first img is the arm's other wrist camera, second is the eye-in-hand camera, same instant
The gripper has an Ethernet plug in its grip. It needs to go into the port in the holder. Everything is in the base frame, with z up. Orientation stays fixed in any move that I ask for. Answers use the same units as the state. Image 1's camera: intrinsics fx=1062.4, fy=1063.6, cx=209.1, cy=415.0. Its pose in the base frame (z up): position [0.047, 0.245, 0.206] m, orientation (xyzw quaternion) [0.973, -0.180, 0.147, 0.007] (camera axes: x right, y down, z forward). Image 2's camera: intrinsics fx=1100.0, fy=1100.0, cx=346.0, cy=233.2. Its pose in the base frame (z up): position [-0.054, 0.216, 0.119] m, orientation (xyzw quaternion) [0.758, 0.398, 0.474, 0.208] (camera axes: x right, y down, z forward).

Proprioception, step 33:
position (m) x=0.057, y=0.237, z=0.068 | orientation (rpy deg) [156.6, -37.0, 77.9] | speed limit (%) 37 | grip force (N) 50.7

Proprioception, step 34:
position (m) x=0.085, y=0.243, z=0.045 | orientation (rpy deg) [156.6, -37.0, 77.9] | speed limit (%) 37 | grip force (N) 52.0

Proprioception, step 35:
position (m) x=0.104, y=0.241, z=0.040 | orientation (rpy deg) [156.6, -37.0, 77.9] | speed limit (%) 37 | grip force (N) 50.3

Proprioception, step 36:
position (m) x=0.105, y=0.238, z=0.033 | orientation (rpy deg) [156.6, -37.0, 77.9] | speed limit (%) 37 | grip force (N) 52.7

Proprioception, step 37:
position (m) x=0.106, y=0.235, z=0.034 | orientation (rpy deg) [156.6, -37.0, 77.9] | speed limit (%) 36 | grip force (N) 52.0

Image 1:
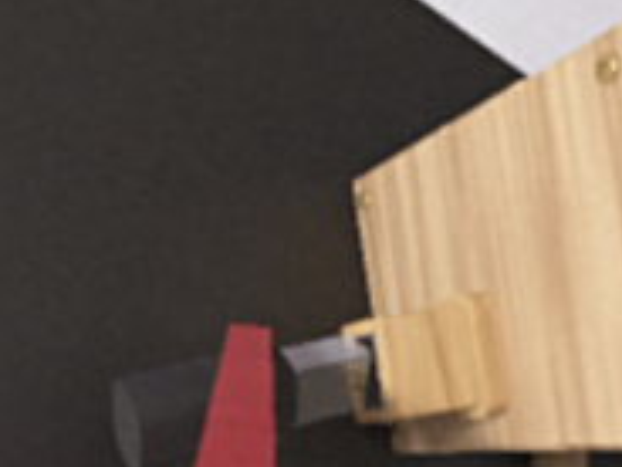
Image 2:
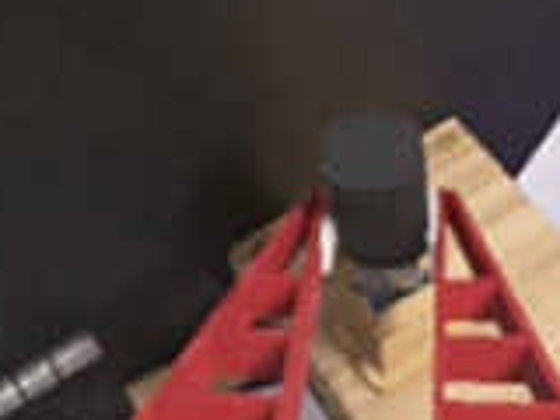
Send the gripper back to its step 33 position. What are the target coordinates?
x=0.057, y=0.237, z=0.068
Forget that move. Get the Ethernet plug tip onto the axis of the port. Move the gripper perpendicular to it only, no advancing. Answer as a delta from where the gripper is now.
x=0.000, y=0.000, z=0.002
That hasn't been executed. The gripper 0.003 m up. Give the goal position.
x=0.106, y=0.235, z=0.037
